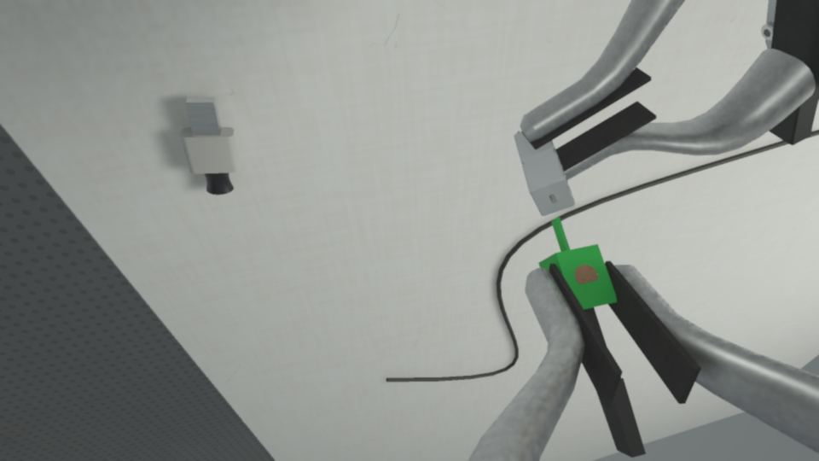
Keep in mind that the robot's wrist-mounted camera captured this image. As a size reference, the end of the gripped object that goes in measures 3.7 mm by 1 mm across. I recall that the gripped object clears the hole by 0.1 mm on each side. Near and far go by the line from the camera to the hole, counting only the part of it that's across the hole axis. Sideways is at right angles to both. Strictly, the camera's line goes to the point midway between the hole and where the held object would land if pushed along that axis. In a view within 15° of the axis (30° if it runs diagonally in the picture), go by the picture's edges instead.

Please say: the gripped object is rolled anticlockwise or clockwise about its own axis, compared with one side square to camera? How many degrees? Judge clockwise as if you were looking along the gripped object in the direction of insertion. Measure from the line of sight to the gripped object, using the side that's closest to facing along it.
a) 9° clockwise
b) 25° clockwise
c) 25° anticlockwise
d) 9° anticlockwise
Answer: b

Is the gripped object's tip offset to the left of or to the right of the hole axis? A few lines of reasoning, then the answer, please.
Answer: Tip at (555, 219), hole at (553, 199)
Gap along the axis ≈ 7.0 mm
Pushed straight in, it lands at (548, 198)
Its miss has a component of 4.0 px to the left
Scale that way ≈ 4.2 px/mm
Offset = 4.0 / 4.2 = 1.0 mm
Answer: left

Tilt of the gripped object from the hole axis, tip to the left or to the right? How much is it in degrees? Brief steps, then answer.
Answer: Tip at (555, 219)
50 mm back along its center line: (628, 443)
If it were straight, that would be at (628, 452)
The difference has a component of 1.9 px to the right
At about 5.81 px/mm, that's 1.9 / 5.81 = 0.3 mm
Its tail end leans asin(0.3 / 50) = 0° that way
Answer: 0°

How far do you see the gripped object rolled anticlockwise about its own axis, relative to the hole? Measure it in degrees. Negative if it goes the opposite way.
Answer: -30

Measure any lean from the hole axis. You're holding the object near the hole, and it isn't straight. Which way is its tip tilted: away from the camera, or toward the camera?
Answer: toward

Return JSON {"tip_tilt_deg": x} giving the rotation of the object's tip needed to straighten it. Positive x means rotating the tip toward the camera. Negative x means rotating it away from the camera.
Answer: {"tip_tilt_deg": -26}
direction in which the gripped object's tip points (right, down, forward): [-0.21, -0.94, 0.26]
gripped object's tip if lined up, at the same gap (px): (559, 220)
